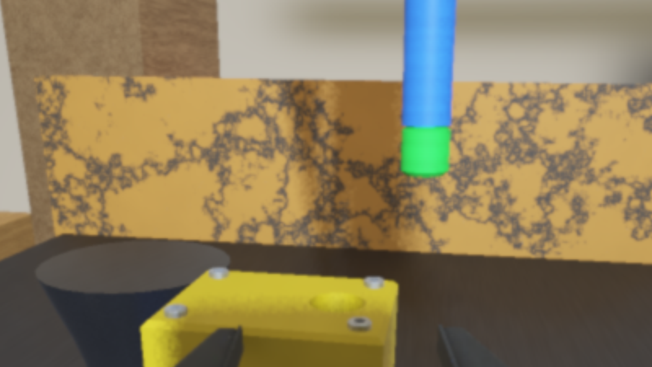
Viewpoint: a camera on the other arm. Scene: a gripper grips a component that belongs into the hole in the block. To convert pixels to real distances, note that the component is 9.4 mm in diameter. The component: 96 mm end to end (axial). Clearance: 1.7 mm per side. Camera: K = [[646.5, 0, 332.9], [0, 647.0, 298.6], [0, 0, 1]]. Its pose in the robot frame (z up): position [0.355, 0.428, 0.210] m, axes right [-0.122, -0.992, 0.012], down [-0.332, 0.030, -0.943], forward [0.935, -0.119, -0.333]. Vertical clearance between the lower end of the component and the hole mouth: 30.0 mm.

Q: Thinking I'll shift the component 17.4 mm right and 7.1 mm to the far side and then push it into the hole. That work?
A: Not yet. That move goes the wrong way. Tilt the component's top 2 degrees to the near side, pivoting on its leading end. Shift the component 17.4 mm left and 7.1 mm to the far side. Then guide it straight in.

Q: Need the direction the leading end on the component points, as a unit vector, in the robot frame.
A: [-0.04, -0.02, -1.00]

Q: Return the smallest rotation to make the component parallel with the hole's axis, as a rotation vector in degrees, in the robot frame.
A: [1, -2, 0]

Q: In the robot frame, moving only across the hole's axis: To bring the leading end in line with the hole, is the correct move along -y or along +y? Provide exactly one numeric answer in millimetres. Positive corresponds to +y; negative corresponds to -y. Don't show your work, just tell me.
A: 15.7

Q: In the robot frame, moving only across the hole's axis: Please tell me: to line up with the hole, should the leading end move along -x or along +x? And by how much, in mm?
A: 10.4 mm +x

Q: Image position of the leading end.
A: [424, 175]

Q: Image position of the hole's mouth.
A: [337, 302]

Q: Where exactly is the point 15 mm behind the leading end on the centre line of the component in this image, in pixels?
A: [427, 96]

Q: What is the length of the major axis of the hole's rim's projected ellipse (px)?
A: 57

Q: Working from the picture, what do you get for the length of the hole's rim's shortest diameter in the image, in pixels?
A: 19

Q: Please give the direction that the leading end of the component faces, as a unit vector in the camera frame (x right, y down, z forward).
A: [0.01, 0.95, 0.30]

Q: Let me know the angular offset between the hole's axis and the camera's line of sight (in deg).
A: 70

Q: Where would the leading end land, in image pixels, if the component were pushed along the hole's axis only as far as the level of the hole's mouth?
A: [416, 316]

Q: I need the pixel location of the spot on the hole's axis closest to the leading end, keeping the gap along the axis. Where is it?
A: [339, 168]

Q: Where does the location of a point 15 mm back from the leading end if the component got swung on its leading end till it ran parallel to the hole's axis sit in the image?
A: [429, 96]
